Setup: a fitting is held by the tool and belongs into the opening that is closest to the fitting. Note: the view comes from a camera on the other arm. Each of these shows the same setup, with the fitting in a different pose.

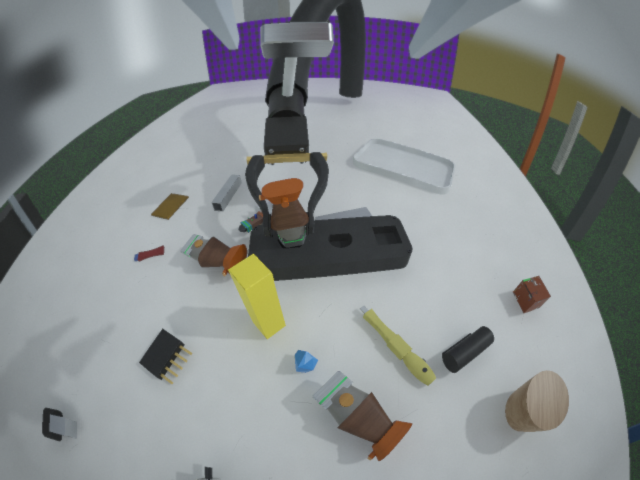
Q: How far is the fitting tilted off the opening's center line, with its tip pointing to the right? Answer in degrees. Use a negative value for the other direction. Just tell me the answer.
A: +4
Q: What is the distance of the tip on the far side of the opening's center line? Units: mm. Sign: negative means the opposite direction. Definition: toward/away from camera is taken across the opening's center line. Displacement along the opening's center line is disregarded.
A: +0.2

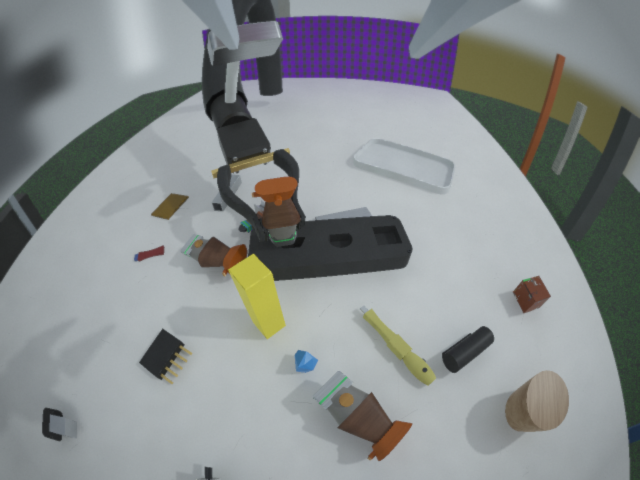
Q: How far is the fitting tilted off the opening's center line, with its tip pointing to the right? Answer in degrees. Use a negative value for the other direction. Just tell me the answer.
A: 0

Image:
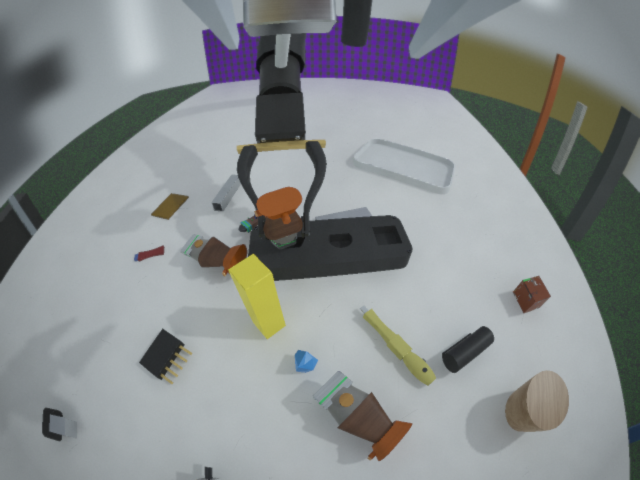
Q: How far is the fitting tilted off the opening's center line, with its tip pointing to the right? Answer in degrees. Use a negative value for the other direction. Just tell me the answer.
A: 0
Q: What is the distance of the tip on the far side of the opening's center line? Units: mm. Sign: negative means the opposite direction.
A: -1.3

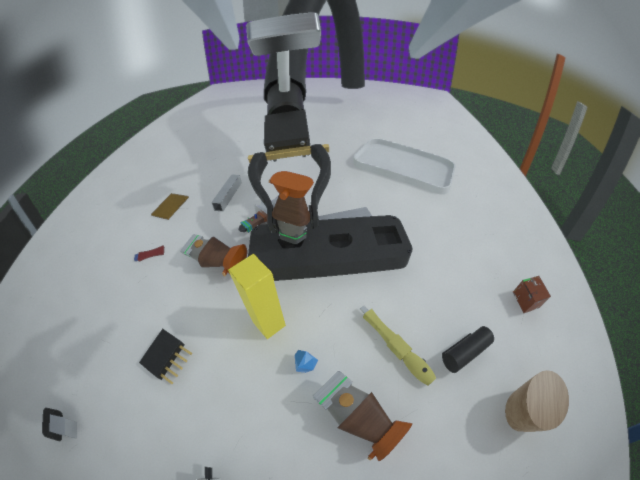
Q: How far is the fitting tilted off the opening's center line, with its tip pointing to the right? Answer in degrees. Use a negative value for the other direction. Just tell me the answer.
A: -6
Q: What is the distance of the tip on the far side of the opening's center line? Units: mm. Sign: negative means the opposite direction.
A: -0.1

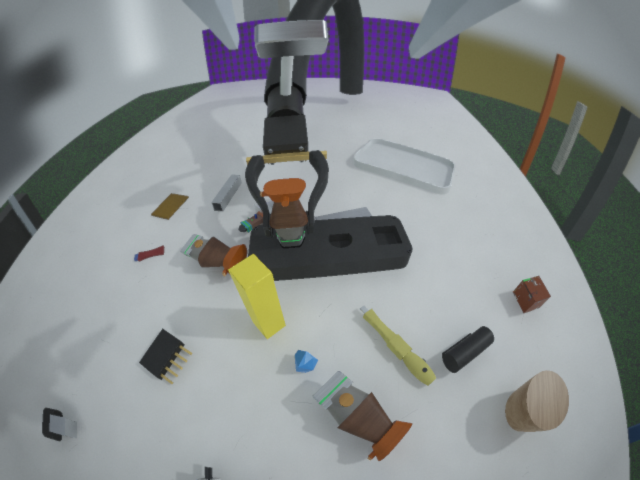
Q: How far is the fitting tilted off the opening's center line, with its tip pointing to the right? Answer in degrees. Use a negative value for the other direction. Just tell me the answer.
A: 0
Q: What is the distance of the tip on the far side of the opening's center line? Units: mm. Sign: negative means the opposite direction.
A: 0.0

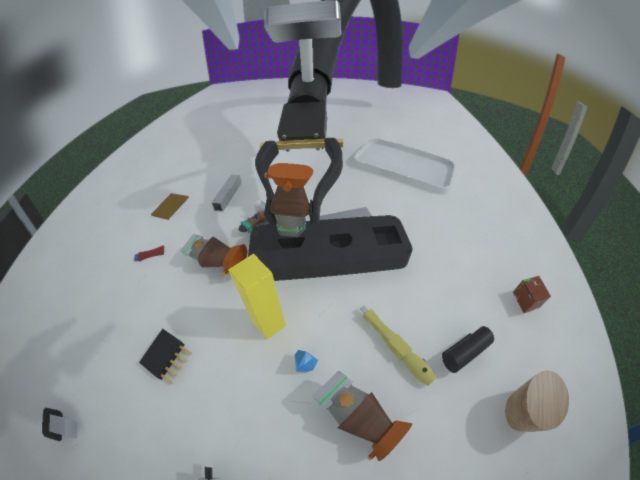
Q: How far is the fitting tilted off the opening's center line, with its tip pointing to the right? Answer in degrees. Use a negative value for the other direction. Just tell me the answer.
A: -5
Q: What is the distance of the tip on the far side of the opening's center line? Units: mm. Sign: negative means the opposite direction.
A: -2.7

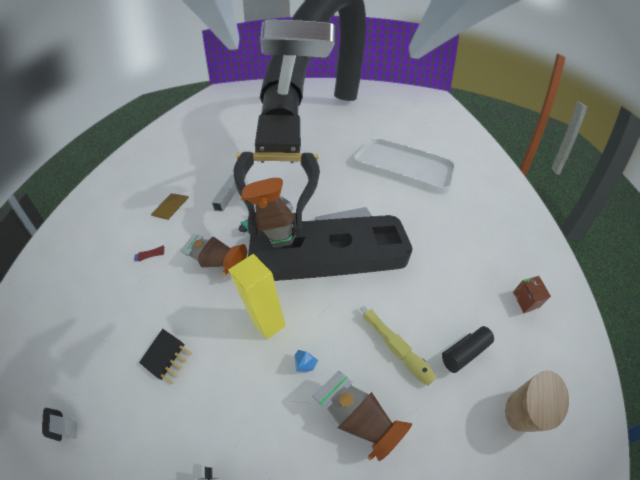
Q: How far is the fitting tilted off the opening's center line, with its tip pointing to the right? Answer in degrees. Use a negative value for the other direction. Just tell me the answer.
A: +9
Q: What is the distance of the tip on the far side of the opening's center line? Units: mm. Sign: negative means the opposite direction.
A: -1.0

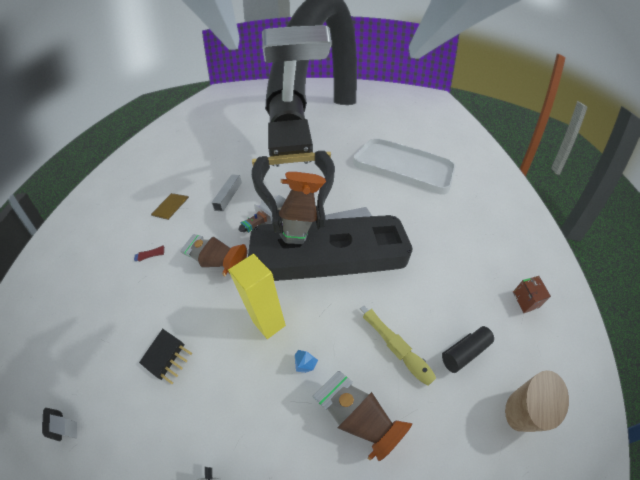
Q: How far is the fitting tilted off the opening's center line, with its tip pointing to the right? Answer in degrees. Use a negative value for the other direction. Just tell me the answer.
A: -14
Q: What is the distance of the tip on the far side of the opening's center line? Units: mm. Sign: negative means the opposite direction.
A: -0.6
